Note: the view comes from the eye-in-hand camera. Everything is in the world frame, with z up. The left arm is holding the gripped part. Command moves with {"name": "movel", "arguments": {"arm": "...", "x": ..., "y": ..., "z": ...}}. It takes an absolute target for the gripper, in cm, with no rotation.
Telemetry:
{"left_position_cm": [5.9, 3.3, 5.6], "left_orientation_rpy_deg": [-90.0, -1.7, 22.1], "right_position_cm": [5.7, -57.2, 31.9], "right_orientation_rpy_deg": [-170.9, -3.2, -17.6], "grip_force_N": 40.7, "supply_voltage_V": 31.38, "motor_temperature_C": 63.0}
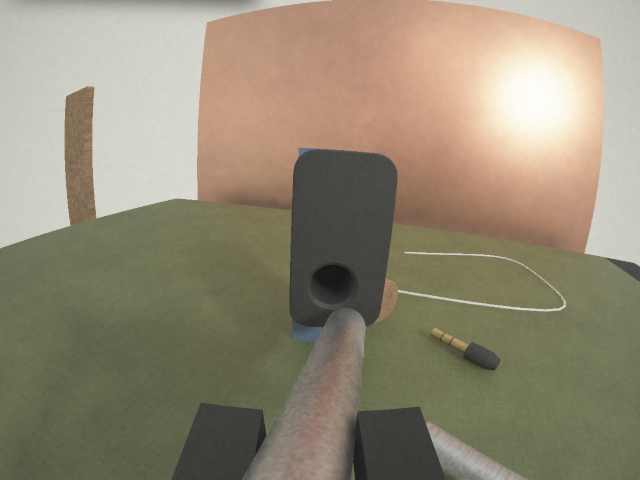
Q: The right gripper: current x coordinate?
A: 5.7
